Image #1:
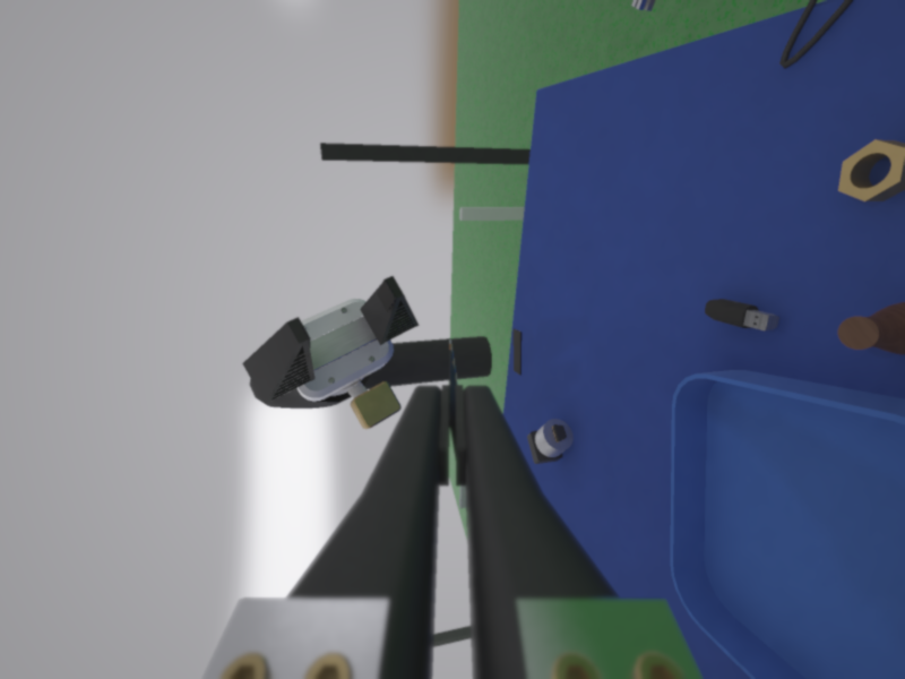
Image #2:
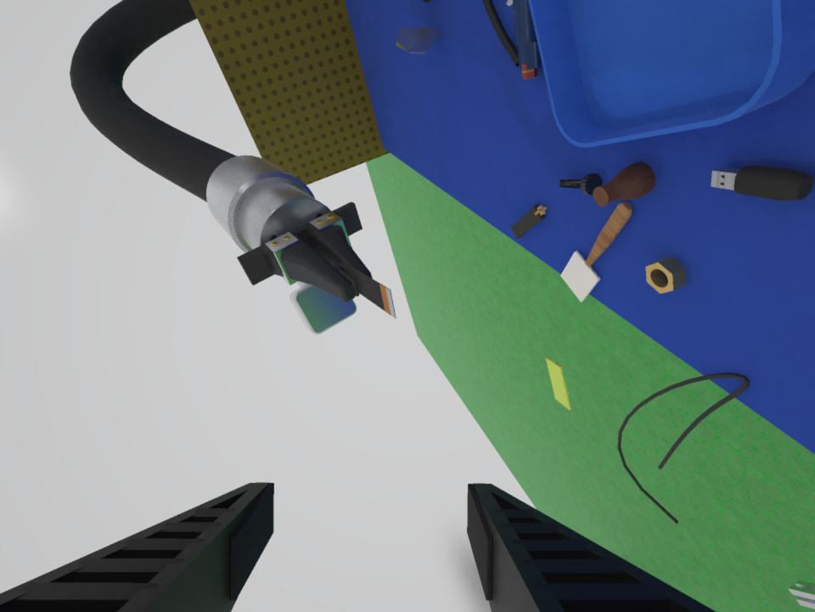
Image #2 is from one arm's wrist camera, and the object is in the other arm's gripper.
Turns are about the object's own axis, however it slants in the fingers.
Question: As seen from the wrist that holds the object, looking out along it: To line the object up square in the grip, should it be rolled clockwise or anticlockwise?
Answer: Clockwise

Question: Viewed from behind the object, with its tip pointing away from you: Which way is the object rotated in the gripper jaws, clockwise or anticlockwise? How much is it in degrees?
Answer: Anticlockwise, 8°
